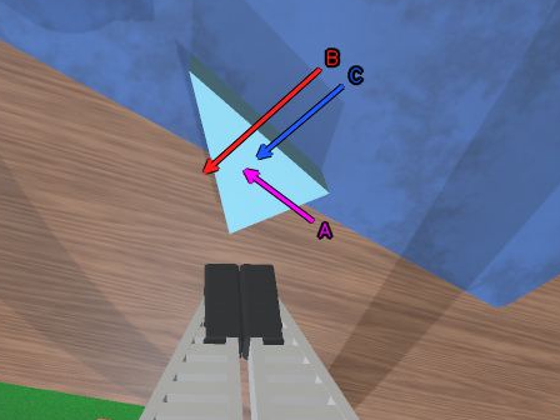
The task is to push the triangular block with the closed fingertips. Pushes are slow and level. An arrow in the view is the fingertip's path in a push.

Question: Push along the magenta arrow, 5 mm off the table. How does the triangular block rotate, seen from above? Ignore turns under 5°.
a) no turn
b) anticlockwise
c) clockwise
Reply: c
